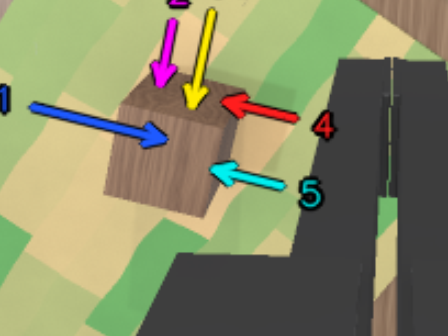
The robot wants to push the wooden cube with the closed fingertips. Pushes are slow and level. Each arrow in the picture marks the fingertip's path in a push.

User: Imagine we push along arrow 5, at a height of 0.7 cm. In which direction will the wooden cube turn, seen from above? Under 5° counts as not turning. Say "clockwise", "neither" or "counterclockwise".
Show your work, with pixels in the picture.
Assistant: The push goes from (281, 186) to (214, 169).
In the picture, it goes mostly left.
The center of mass is at (178, 139). Projected to the push's height, it's at (187, 126).
The push's line passes below the center of mass.
Pushing left, below the center of mass, turns it clockwise.
Answer: clockwise
